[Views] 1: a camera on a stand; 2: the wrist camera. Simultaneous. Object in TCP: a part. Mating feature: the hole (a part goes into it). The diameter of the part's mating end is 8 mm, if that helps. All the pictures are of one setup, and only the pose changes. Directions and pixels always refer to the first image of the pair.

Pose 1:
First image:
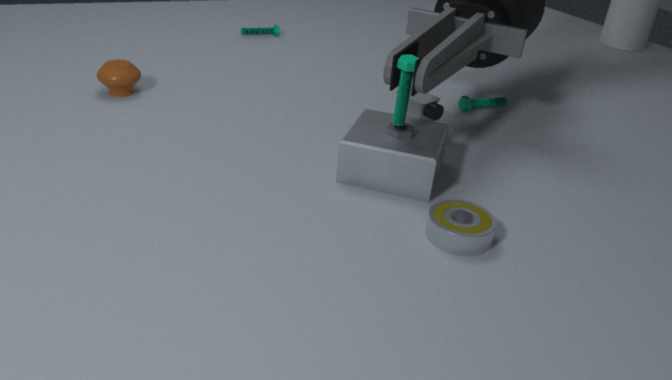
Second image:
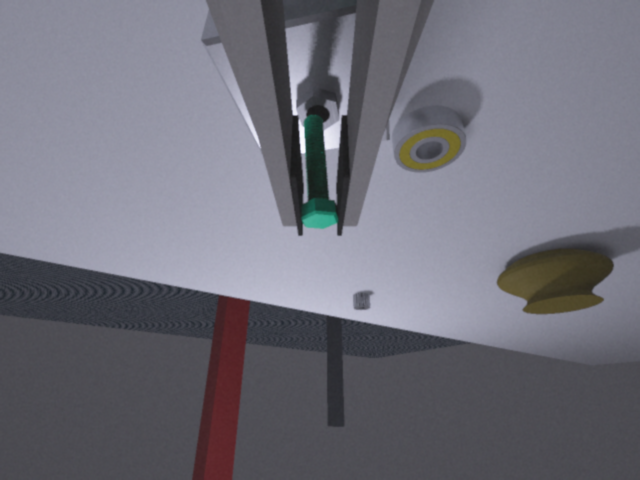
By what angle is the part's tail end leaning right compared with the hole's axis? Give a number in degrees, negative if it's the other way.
2
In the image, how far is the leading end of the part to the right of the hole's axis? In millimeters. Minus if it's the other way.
-2
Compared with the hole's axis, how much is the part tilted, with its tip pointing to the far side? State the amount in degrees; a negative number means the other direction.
6
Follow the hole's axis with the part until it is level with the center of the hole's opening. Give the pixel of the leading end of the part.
(397, 126)
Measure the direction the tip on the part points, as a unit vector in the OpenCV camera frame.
[-0.09, 0.80, 0.59]

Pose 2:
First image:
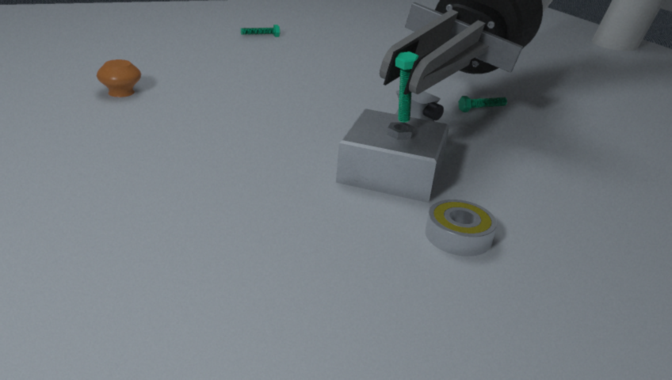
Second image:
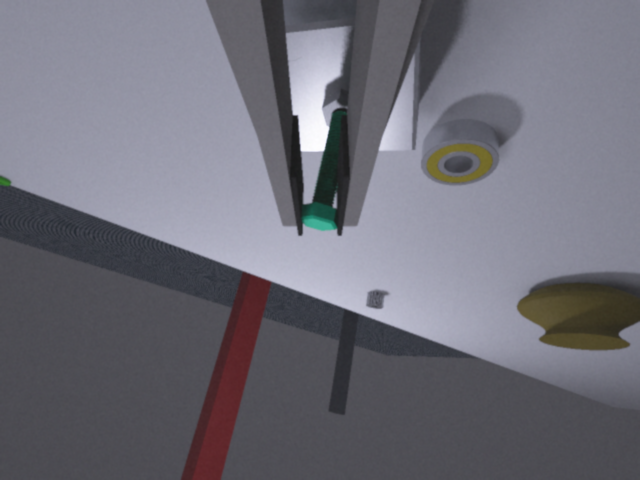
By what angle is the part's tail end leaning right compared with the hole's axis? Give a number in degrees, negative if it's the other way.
-5
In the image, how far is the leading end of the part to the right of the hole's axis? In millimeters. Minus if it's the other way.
1
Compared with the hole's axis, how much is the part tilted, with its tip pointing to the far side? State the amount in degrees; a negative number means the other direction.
8
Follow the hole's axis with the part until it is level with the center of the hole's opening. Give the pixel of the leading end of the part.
(403, 125)
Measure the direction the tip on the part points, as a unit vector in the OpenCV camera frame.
[0.03, 0.79, 0.61]
